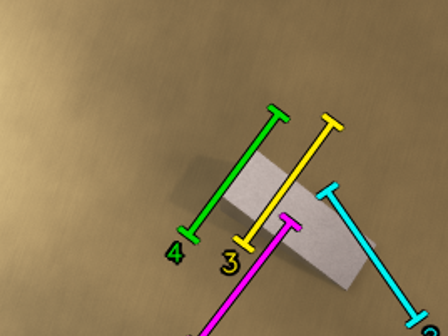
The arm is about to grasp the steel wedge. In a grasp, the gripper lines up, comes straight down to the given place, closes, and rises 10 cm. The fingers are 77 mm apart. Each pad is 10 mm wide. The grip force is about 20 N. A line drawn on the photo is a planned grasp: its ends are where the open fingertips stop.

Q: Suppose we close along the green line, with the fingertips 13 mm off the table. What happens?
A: A finger catches its edge, and pushes it aside.
